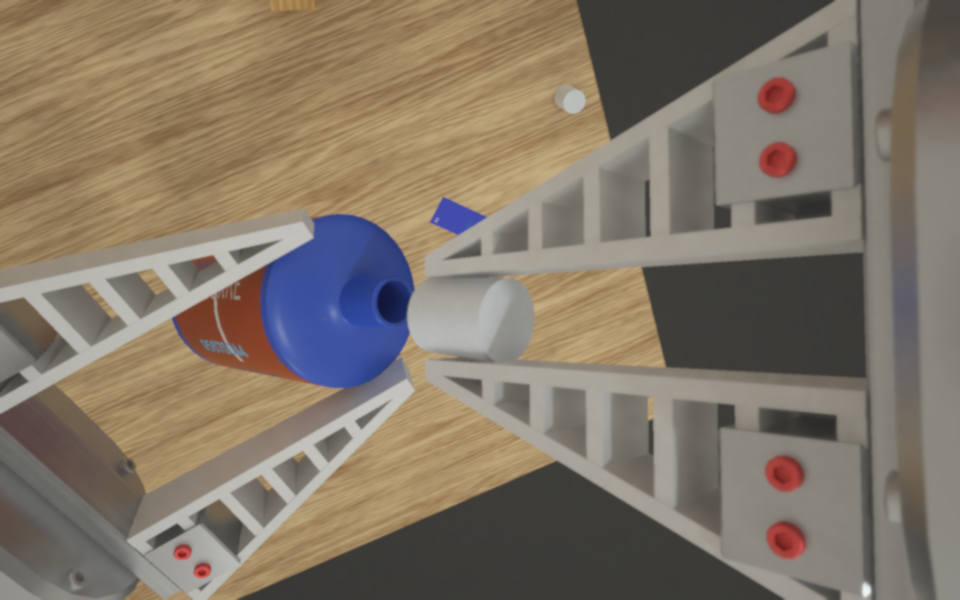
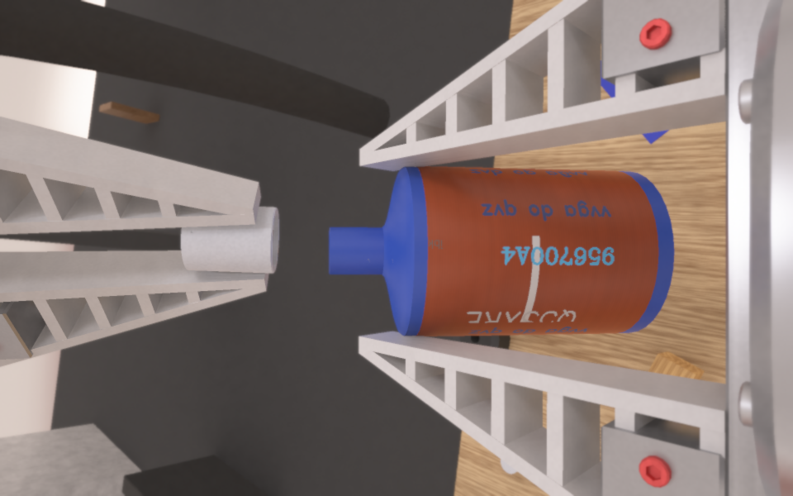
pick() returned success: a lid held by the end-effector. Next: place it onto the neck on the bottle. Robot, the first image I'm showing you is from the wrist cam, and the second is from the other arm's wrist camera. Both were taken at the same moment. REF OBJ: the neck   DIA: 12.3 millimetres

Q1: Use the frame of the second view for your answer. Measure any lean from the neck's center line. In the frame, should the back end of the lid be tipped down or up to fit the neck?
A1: down

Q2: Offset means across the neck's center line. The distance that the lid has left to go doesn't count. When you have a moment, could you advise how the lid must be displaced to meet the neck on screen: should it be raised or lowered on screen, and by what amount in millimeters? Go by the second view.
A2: Lowered, 2.6 mm

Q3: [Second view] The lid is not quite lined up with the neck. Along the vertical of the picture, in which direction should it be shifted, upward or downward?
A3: Downward

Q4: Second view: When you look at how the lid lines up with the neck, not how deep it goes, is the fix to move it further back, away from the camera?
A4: Yes
